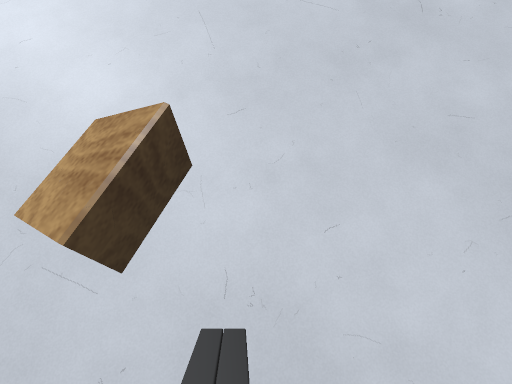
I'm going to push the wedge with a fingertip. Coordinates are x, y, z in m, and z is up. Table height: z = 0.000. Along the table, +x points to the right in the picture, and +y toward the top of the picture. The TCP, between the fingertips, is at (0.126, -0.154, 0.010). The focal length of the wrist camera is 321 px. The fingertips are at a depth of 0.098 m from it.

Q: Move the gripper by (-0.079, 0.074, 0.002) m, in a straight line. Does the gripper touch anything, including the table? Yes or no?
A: Yes

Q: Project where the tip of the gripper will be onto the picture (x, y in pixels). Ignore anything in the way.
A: (30, 146)

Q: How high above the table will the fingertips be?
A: 0.013 m

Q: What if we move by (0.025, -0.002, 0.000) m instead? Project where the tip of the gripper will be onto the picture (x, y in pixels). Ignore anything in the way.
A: (305, 365)

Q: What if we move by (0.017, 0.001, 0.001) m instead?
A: (278, 355)

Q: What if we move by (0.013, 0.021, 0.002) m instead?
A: (267, 286)
